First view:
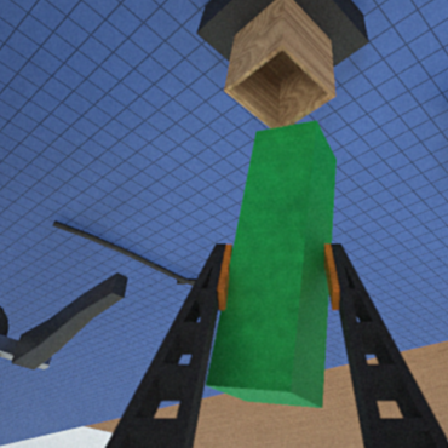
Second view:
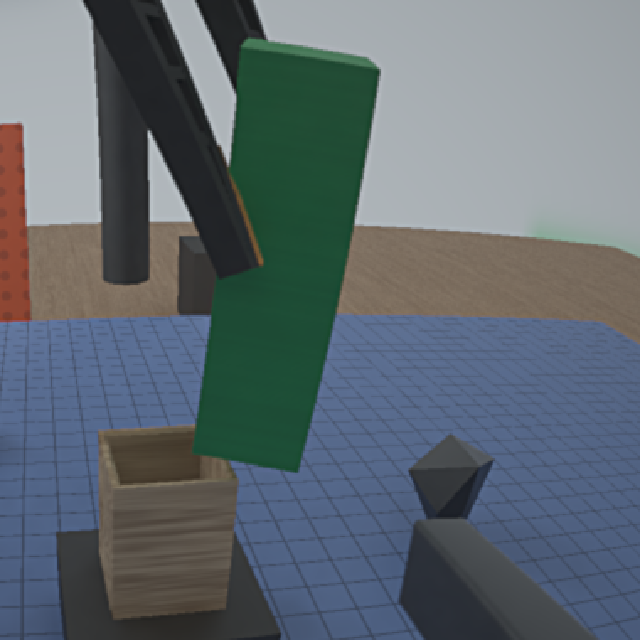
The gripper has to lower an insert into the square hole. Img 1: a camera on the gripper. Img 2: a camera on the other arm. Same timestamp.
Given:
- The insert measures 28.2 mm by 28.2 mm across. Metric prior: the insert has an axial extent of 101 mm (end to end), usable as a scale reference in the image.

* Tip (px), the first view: (297, 145)
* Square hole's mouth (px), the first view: (279, 93)
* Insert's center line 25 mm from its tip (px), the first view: (291, 192)
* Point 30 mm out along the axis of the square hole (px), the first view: (277, 142)
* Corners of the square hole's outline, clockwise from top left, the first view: (231, 91), (282, 51), (328, 96), (278, 129)
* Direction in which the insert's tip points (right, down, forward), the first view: [0.12, -0.80, 0.58]
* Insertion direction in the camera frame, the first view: [0.03, -0.72, 0.69]
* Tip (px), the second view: (249, 433)
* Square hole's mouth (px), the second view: (164, 453)
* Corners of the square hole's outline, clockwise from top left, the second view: (106, 433), (202, 427), (228, 475), (120, 483)
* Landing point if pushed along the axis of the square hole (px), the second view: (246, 463)
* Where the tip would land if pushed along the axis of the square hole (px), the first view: (297, 131)
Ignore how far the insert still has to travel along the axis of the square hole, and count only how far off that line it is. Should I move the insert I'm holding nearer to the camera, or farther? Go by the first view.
I should move it nearer.
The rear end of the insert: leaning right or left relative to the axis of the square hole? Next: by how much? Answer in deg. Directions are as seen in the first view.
5° left
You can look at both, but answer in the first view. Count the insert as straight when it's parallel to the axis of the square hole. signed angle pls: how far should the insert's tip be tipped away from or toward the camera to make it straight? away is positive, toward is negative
+8°
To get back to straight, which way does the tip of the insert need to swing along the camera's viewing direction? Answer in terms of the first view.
Away from the camera
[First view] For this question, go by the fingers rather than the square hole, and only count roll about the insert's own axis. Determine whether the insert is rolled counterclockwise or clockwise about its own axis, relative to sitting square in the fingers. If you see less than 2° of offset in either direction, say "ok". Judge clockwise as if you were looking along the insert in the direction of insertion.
Counterclockwise
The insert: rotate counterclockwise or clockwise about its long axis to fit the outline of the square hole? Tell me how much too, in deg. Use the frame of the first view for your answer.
20° counterclockwise
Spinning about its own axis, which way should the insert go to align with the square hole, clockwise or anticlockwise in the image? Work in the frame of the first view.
It should go anticlockwise.
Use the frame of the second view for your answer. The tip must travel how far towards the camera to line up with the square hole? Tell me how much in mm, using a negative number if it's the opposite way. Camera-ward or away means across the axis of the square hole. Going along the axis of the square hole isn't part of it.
-3
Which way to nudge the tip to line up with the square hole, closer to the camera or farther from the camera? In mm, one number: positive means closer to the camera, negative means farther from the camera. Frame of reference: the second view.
-3
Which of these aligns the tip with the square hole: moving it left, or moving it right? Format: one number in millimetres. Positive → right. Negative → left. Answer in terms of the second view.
-23
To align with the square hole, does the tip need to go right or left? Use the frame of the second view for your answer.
Left
